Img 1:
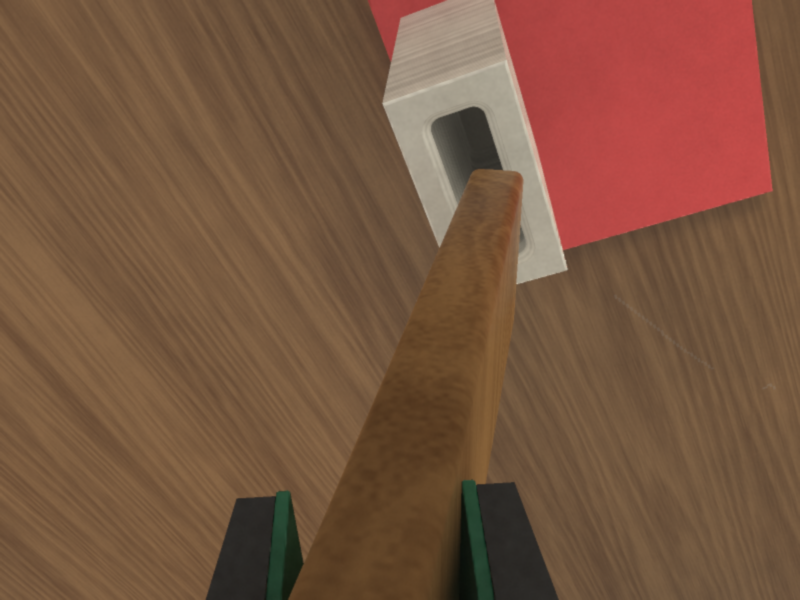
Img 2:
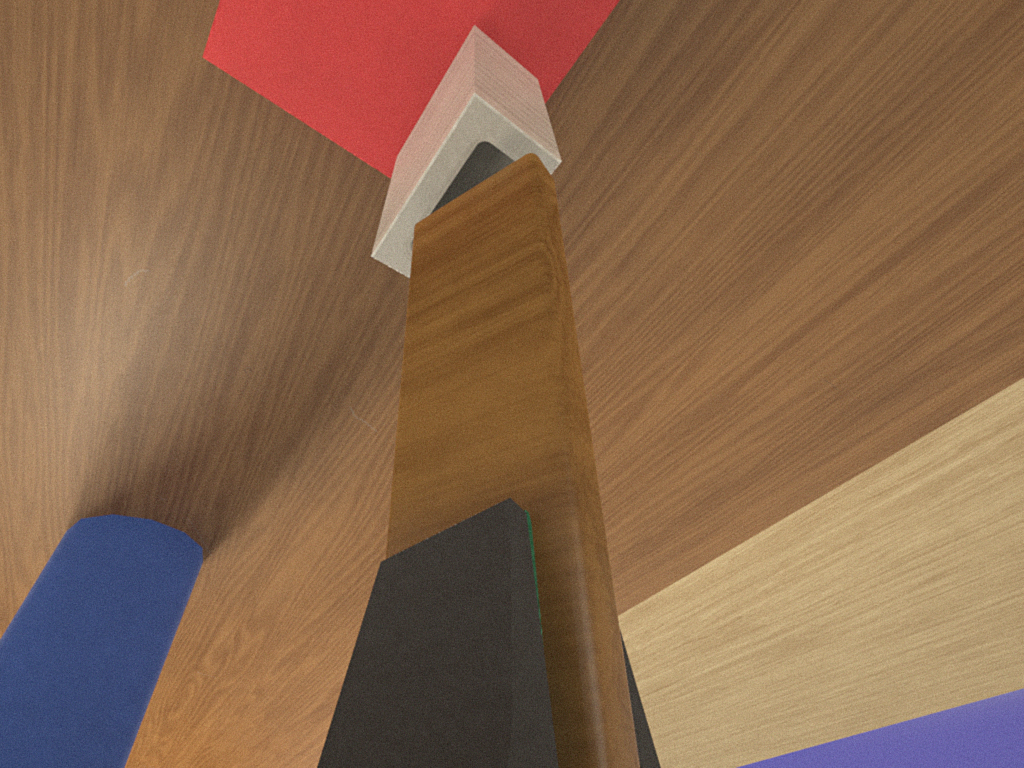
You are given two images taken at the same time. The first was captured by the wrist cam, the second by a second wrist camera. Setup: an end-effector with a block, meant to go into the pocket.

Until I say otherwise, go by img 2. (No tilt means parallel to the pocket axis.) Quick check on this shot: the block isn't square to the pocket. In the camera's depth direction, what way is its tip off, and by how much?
Toward the camera, 11°

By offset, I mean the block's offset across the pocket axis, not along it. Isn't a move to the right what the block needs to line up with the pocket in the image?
No

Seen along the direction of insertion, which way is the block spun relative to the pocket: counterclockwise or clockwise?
It's spun clockwise.

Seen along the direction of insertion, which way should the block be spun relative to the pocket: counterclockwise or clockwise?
It should be spun counterclockwise.

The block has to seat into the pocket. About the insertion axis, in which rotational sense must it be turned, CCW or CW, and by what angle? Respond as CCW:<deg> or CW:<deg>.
CCW:19

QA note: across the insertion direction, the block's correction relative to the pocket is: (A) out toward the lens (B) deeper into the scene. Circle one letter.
B
